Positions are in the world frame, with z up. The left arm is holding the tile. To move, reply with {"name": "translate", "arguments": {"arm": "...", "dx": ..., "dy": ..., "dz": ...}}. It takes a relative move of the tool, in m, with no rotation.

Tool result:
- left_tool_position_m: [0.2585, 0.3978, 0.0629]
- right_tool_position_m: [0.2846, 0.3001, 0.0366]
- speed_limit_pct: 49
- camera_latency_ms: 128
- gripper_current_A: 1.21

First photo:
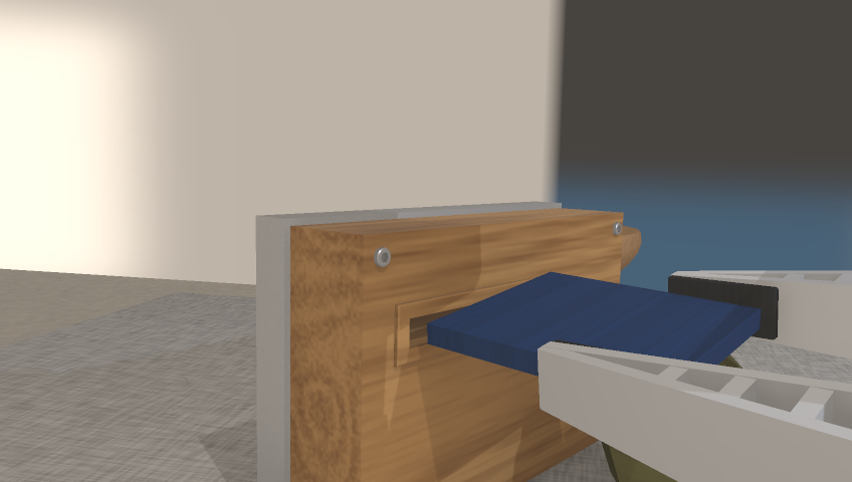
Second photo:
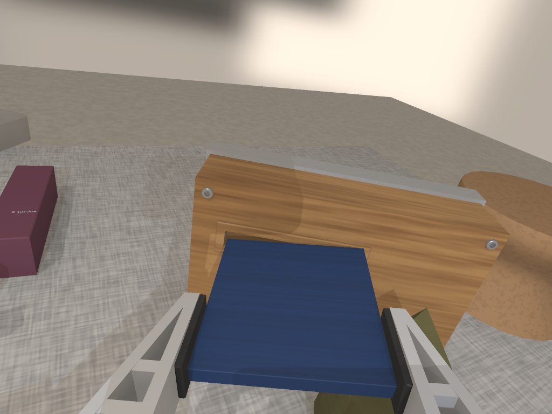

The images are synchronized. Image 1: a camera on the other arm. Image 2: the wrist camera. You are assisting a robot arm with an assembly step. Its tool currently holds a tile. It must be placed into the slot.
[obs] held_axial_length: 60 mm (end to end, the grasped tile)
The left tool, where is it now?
[0.2585, 0.3978, 0.0629]
